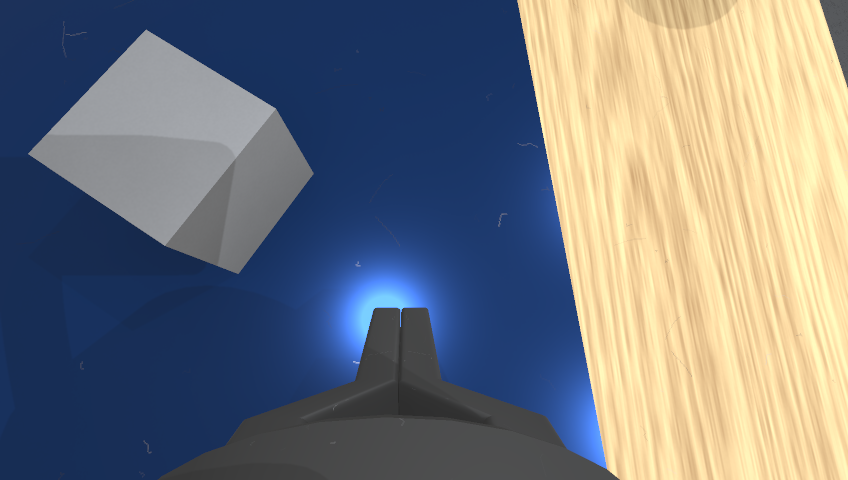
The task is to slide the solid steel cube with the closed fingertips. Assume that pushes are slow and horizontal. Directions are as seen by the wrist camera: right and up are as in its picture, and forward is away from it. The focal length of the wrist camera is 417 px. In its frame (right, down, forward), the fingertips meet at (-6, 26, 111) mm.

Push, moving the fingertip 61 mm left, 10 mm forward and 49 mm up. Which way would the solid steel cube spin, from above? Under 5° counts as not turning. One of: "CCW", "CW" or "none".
none
